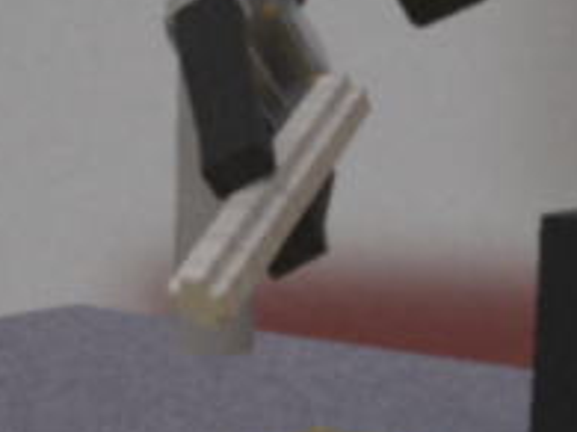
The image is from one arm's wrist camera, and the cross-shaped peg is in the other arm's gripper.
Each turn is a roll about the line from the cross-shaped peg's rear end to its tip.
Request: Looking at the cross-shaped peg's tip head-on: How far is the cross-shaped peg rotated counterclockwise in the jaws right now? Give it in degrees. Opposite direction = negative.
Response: -16.2
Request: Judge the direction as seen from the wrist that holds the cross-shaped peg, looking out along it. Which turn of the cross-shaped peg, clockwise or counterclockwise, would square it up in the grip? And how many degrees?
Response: clockwise, 16.2°
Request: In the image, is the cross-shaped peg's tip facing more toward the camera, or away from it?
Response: toward
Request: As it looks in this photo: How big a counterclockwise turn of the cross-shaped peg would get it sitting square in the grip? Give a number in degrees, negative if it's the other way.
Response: +16.2
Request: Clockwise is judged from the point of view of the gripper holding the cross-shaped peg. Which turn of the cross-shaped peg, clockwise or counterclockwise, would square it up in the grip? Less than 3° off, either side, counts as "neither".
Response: clockwise
